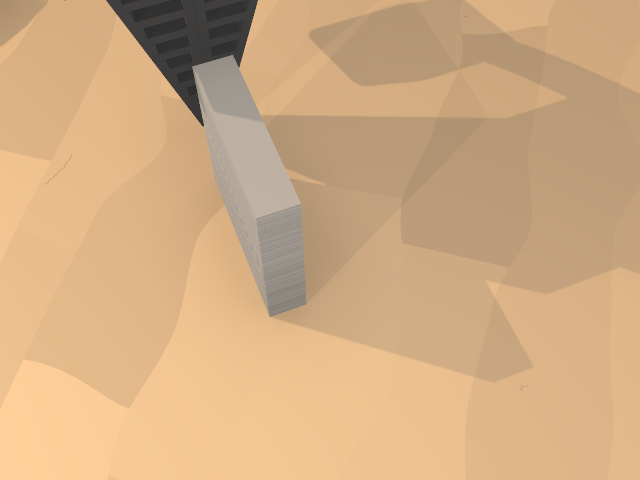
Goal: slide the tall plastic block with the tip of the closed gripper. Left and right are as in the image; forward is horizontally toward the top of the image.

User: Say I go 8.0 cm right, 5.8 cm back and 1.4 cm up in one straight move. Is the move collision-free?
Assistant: No
